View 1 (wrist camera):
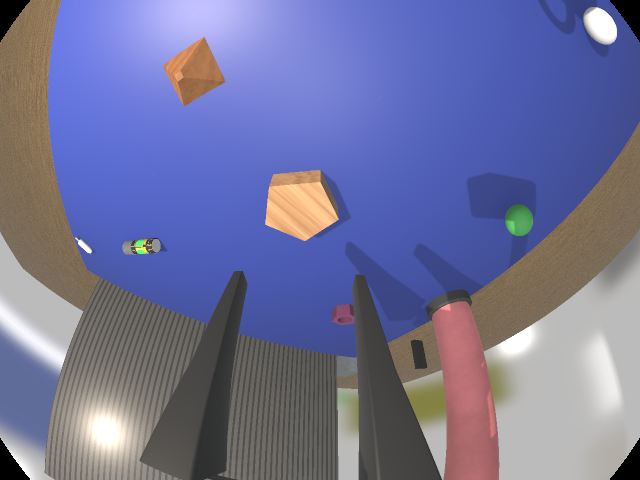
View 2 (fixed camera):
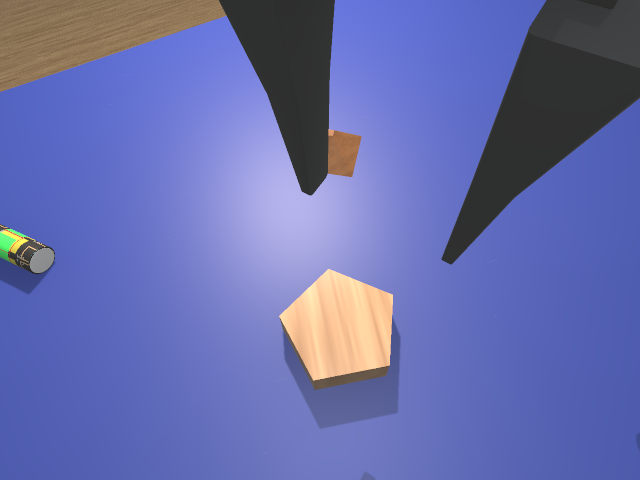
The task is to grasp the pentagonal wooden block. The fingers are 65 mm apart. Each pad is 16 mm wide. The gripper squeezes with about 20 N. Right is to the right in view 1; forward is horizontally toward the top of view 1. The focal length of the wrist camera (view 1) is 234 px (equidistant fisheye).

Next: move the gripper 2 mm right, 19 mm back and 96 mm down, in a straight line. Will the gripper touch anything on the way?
Yes.

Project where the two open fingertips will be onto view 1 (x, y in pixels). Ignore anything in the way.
[275, 205] and [344, 207]

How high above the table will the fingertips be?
17 mm

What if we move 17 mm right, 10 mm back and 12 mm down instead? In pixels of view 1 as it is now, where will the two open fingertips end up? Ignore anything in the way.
[277, 272] and [376, 274]

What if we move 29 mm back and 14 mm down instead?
[258, 284] and [347, 287]

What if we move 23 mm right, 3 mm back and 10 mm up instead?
[281, 295] and [392, 296]

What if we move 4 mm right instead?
[250, 277] and [359, 280]
